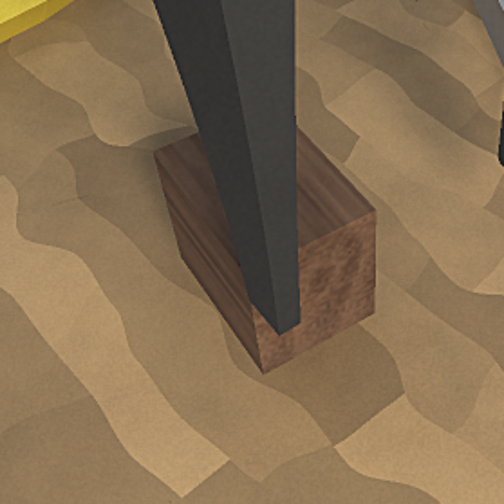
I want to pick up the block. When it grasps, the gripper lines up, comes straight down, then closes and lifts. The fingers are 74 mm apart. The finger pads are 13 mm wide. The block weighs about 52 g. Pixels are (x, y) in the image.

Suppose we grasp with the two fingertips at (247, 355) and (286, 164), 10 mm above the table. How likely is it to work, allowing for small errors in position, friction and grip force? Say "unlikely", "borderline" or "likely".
borderline
